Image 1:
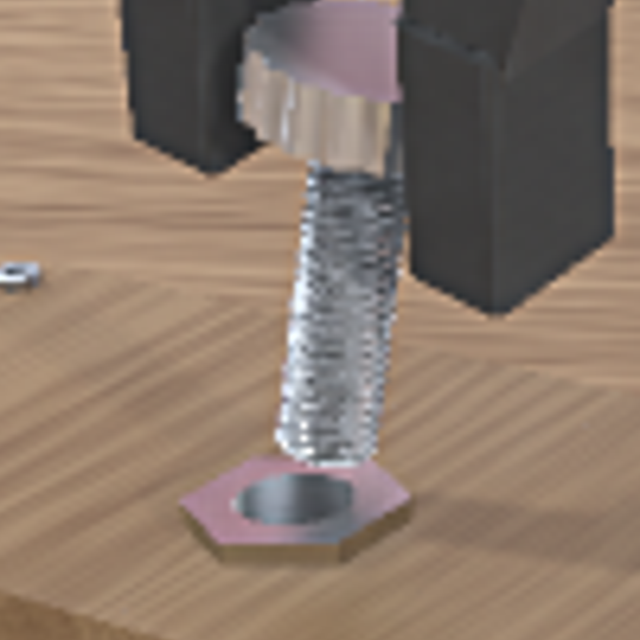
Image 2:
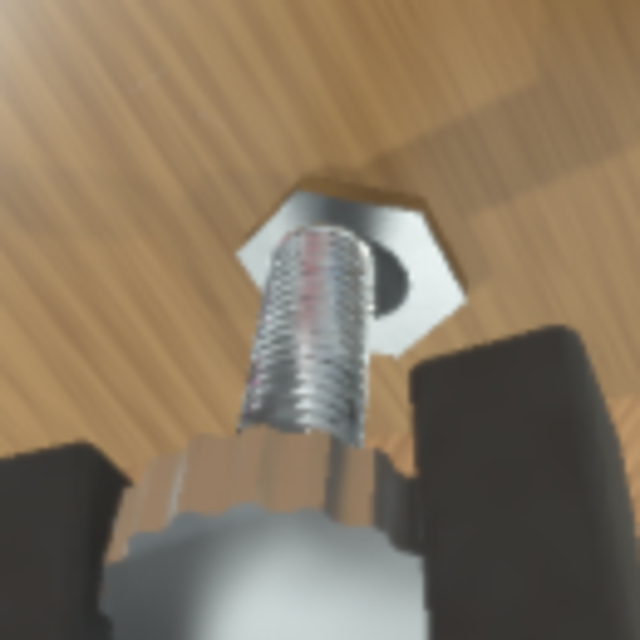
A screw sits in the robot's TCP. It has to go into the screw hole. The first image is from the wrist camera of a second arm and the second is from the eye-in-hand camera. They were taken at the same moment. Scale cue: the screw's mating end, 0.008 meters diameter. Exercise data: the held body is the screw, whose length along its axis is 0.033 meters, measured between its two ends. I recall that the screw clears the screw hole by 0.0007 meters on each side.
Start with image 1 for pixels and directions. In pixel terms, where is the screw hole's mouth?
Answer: (295, 498)
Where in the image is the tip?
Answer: (326, 444)
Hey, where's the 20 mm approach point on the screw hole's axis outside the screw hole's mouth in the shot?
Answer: (271, 256)
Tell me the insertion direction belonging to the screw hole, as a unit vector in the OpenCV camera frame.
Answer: [0.06, 0.90, 0.43]
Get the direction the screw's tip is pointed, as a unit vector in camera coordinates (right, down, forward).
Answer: [-0.14, 0.87, 0.48]
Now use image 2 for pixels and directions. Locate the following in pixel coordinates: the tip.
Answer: (321, 266)
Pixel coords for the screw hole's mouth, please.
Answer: (350, 277)
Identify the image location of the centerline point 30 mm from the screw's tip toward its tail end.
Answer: (281, 580)
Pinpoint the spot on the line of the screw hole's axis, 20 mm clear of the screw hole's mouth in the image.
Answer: (287, 481)
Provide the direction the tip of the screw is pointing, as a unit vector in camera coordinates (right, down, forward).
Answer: [0.09, -0.47, 0.88]
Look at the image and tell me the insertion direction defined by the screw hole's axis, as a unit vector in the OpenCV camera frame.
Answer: [0.24, -0.57, 0.78]
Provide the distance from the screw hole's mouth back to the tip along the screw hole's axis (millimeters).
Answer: 3.0 mm
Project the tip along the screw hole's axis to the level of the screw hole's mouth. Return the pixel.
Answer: (330, 239)
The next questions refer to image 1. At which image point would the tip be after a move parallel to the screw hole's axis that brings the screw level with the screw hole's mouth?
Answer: (329, 479)
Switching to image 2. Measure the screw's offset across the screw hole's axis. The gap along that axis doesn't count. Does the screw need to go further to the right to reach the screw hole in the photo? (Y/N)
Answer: Y
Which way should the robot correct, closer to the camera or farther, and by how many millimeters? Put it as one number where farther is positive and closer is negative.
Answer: +3.3 mm
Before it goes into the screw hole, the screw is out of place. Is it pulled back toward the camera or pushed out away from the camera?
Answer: Pulled back
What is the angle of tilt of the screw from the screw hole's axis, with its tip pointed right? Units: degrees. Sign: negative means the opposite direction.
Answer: -7
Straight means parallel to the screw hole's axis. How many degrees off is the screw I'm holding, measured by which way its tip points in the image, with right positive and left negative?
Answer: -7°
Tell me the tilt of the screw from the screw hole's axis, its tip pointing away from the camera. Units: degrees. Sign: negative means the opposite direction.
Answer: 10
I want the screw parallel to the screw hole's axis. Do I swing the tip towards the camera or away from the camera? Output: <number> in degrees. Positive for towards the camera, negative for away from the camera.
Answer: 10
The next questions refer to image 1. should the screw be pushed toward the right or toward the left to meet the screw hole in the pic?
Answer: toward the left
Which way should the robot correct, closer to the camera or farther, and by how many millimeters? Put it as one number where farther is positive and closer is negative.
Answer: -2.9 mm
